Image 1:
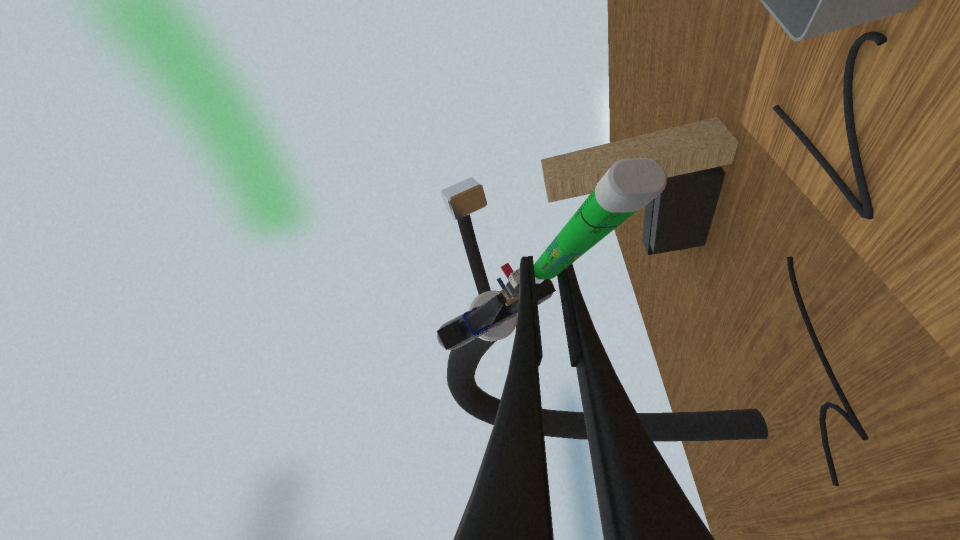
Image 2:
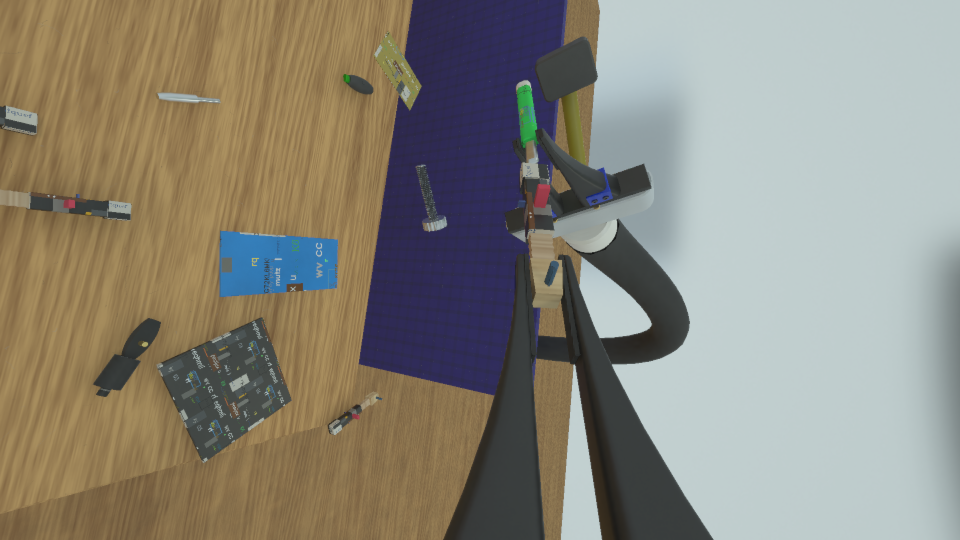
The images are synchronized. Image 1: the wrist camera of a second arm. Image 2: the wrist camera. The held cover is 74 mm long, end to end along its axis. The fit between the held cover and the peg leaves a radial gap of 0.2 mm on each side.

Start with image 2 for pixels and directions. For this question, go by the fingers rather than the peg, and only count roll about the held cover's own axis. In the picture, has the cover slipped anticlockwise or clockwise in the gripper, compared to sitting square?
clockwise

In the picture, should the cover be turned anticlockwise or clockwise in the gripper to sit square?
anticlockwise

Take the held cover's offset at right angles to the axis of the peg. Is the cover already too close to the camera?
Yes

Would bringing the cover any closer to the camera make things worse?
Yes

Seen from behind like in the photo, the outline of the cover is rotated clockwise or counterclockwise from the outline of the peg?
clockwise
